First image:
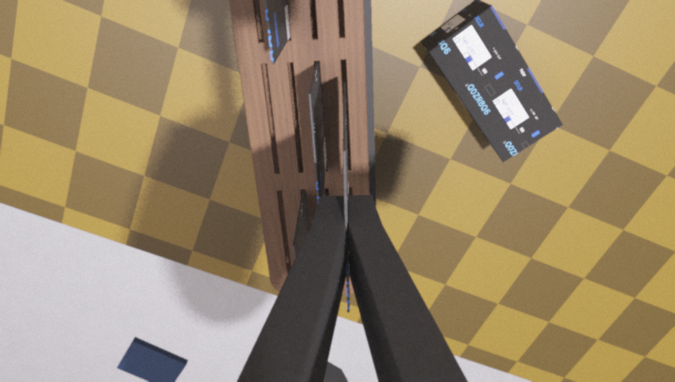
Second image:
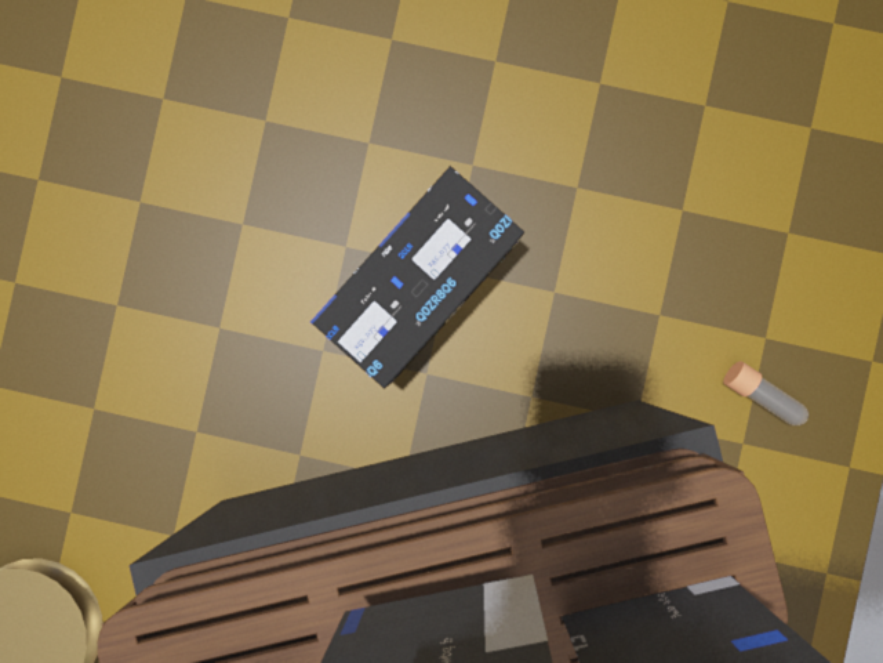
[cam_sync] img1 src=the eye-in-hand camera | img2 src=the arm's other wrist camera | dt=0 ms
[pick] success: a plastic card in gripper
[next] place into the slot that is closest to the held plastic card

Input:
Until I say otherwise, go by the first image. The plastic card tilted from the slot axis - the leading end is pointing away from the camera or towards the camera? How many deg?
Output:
Away, 2°

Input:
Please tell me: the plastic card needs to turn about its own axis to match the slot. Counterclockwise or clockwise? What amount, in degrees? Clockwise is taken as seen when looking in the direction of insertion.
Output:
Counterclockwise, 1°

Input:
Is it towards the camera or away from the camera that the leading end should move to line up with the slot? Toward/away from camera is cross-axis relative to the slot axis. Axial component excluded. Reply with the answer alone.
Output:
Towards
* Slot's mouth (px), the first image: x=346, y=118
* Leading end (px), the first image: x=346, y=142
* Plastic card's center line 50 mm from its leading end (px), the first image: x=346, y=187
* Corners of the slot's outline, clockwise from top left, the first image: x=340, y=59, x=346, y=59, x=351, y=170, x=346, y=170
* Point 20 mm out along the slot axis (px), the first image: x=346, y=132
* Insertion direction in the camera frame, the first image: [0.01, -0.45, 0.89]
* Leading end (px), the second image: x=438, y=594
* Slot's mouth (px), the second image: x=424, y=571
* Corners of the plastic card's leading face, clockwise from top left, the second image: x=349, y=609, x=527, y=575, x=528, y=578, x=350, y=613
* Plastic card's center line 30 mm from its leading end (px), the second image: x=430, y=646
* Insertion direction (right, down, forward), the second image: [0.02, 0.01, 1.00]
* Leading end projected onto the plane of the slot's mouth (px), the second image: x=439, y=569
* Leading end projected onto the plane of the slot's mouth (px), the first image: x=346, y=127
